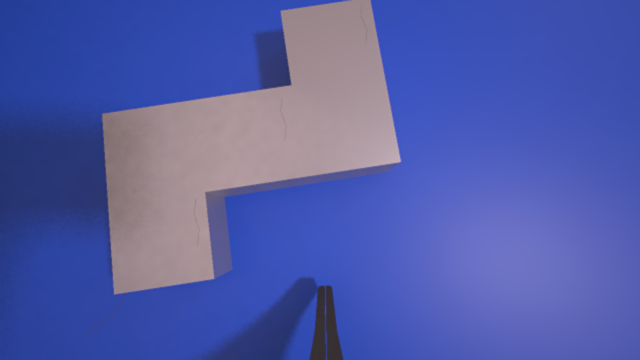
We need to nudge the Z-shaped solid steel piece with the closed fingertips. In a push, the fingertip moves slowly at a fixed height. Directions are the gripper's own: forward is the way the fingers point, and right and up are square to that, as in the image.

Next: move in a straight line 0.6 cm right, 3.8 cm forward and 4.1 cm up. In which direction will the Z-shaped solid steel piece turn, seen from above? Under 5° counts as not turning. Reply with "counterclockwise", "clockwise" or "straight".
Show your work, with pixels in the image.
The push goes from (325, 289) to (340, 108).
In the image, it goes mostly up.
The center of mass is at (255, 145).
The push's line passes right of the center of mass.
Pushing up, right of the center of mass, turns it counterclockwise.
Answer: counterclockwise

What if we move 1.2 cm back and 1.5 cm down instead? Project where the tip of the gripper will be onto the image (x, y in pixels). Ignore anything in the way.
(326, 357)

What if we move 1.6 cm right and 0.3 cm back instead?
(380, 298)
